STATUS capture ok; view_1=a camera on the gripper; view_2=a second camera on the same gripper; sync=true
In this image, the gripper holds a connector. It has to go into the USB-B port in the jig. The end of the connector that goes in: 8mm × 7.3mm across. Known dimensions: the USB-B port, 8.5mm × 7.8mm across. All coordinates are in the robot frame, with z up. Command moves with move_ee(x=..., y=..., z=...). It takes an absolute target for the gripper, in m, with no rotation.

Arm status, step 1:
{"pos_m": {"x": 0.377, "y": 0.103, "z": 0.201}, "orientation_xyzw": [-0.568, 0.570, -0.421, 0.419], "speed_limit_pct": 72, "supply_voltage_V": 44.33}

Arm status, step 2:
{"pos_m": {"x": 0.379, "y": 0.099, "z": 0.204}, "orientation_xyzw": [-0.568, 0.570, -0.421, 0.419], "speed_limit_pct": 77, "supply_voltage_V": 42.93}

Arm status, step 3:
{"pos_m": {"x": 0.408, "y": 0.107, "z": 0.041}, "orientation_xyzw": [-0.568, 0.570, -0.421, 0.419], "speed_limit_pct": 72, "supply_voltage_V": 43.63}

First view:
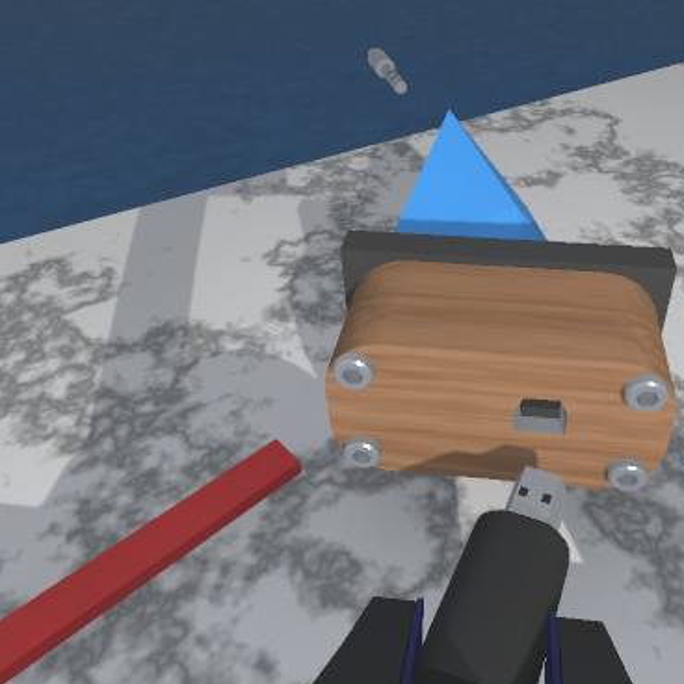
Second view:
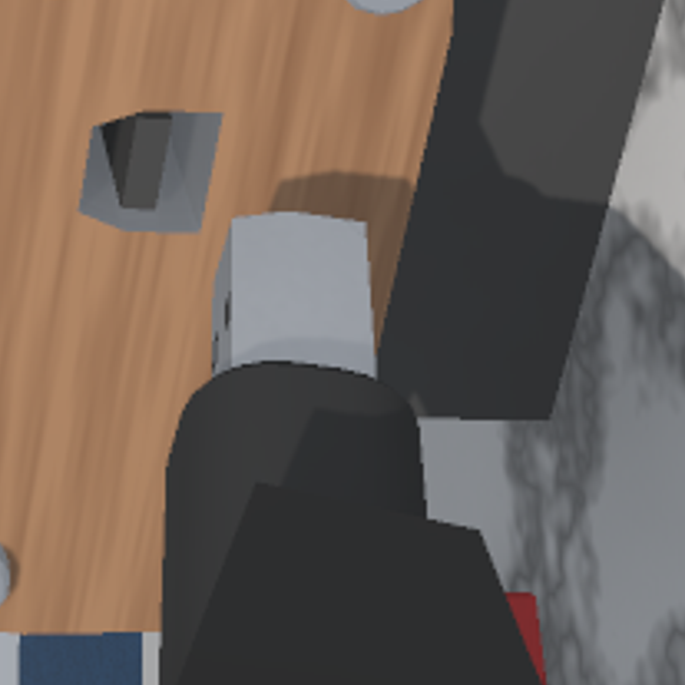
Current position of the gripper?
{"x": 0.408, "y": 0.107, "z": 0.041}

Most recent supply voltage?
43.63 V

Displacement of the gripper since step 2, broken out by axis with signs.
{"x": 0.029, "y": 0.008, "z": -0.163}
